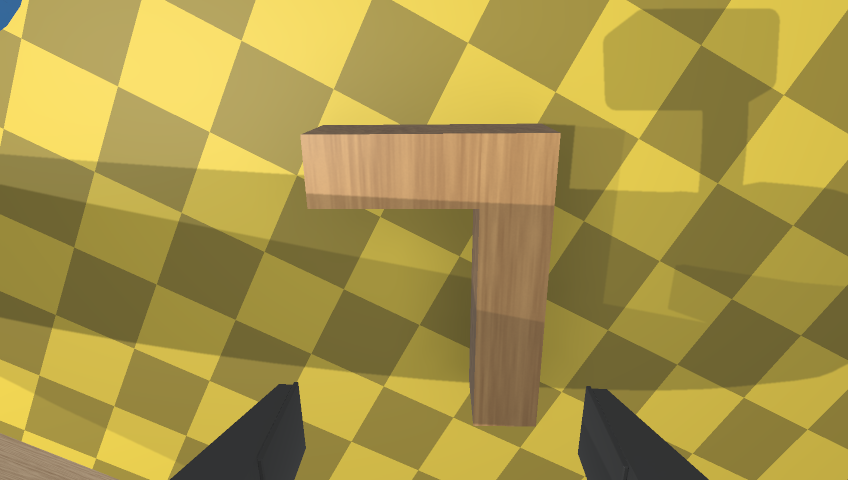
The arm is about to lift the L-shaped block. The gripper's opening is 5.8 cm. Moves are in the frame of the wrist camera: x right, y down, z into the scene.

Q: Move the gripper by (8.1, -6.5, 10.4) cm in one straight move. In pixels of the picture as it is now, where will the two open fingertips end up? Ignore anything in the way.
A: (553, 175) and (690, 175)

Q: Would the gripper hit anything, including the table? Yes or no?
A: Yes
